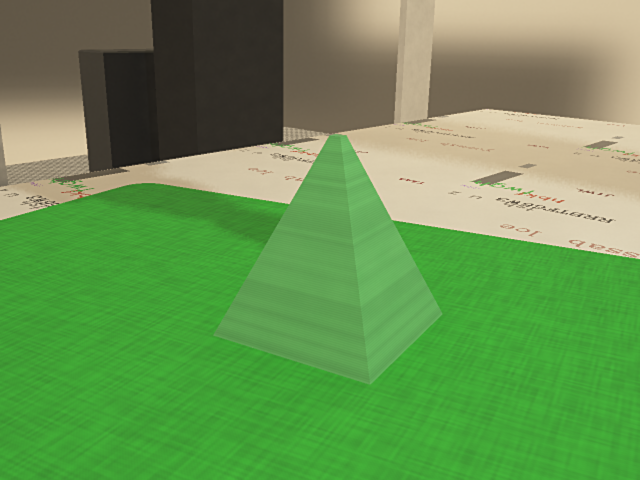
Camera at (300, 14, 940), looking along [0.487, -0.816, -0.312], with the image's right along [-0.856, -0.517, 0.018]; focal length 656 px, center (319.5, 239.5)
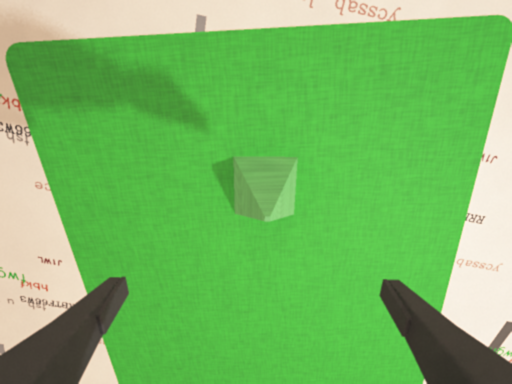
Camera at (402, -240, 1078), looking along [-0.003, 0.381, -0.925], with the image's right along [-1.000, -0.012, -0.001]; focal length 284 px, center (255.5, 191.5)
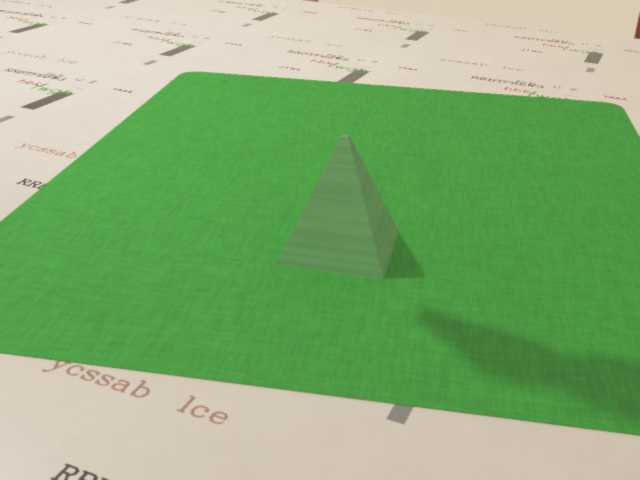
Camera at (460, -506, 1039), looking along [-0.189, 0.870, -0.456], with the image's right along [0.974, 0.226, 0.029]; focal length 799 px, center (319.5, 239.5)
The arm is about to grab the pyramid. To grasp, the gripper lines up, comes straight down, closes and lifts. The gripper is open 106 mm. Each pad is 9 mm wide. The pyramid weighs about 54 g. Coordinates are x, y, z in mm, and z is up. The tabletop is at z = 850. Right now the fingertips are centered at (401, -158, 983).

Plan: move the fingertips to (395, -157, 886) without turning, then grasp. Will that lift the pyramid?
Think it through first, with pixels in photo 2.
Open fingertips: (191, 195) and (335, 196)
Their height above the table: 36 mm
Way in: clear.
The fingers overlap it by 24 mm from their tips.
Width at the pads: 22 mm
Once gripped, the pads press on it about 20° from head-on.
Weight: about 54 g
Center of mass: (265, 193), 6 mm horizontally from the middle of where it's gripped
The pads can hold that.
Answer: Yes
